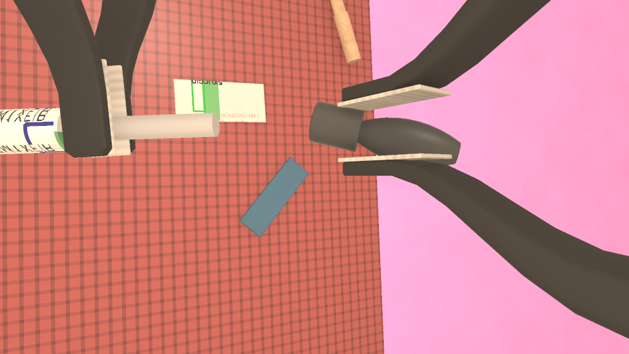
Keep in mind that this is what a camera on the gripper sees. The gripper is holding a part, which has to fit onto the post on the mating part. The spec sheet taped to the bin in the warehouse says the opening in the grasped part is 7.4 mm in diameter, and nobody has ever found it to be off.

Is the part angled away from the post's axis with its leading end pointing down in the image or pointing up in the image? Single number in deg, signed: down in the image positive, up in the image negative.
-14
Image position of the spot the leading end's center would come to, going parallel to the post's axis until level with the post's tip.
(215, 124)
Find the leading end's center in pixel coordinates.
(314, 121)
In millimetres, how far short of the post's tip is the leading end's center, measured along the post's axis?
29 mm
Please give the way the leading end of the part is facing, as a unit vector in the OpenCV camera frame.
[-0.96, -0.24, 0.15]
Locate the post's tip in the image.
(215, 124)
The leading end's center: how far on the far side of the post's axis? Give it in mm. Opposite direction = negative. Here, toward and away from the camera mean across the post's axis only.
0
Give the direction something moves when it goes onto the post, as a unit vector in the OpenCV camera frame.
[-1.00, 0.03, 0.06]
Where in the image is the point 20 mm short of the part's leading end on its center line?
(383, 136)
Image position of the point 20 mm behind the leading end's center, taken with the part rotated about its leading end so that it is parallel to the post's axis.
(385, 118)
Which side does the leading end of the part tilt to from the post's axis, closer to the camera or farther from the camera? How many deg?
8 deg farther
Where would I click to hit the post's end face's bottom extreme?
(216, 136)
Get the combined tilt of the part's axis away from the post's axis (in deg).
16
